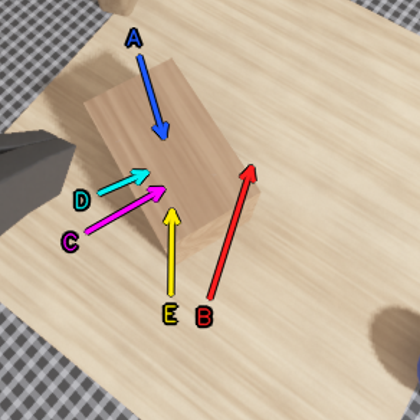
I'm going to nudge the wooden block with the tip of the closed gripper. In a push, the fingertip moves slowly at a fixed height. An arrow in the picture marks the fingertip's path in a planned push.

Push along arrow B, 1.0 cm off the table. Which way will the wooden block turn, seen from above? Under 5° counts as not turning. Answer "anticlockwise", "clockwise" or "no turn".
anticlockwise
